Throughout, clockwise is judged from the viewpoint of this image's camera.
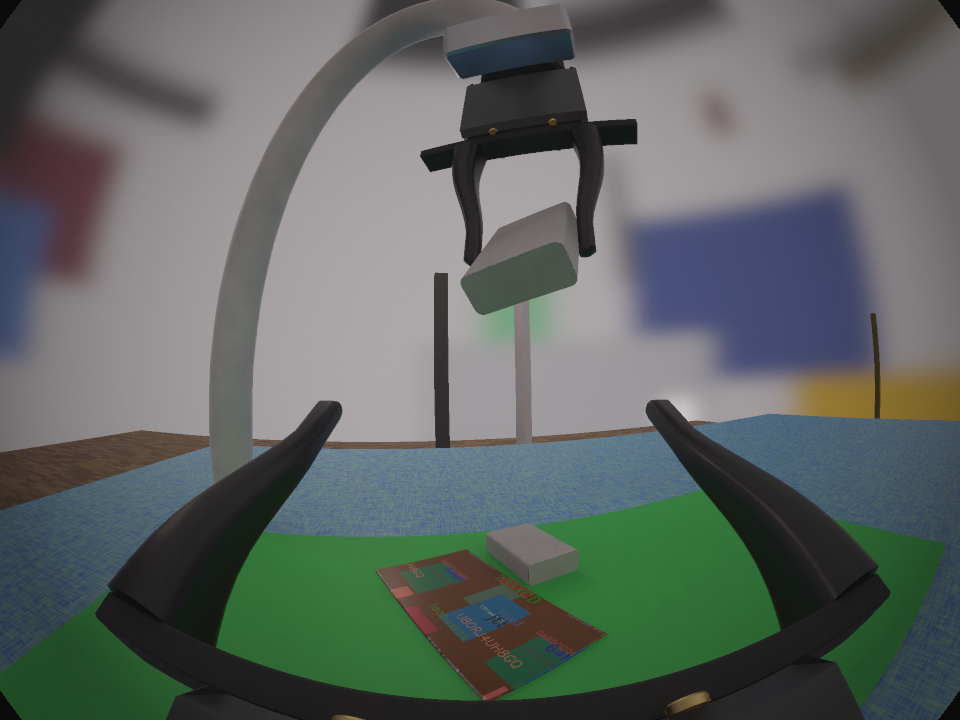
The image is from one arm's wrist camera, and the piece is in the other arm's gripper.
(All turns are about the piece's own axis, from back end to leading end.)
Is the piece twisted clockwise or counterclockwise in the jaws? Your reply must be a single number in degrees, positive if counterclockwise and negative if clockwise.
16
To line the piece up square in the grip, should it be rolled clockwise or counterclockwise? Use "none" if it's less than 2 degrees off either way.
clockwise
